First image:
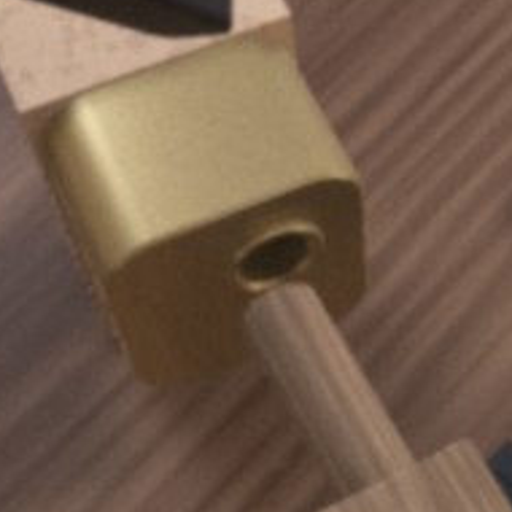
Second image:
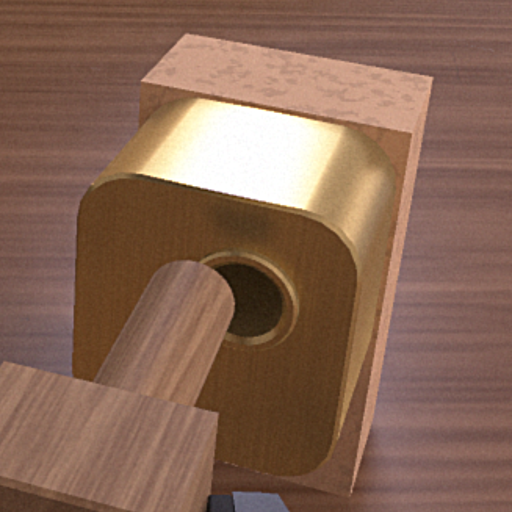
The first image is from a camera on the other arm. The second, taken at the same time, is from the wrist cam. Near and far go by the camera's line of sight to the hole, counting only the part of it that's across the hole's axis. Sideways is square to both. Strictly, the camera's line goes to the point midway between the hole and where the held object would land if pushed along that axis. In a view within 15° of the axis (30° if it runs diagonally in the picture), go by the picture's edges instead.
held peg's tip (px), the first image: (276, 306)
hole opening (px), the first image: (276, 262)
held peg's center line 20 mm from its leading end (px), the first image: (344, 425)
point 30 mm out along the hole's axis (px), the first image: (365, 436)
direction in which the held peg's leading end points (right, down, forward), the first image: [-0.49, -0.77, 0.42]
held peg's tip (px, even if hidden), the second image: (192, 296)
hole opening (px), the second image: (239, 303)
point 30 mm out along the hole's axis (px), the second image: (165, 446)
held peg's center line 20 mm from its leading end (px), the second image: (143, 394)
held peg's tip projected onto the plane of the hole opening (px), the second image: (215, 257)
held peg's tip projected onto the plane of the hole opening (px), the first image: (247, 249)

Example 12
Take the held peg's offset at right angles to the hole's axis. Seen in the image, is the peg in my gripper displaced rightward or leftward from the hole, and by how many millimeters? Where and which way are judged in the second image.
Leftward, 5.6 mm

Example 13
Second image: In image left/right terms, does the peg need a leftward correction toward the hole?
No

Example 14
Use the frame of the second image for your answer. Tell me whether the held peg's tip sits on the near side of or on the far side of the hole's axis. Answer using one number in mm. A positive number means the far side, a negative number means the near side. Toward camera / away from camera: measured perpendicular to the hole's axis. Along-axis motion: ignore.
-4.5

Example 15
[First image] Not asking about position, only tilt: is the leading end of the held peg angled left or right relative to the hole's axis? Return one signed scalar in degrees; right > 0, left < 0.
-3

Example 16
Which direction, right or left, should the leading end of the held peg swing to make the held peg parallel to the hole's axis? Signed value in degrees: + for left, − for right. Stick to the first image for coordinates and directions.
-3
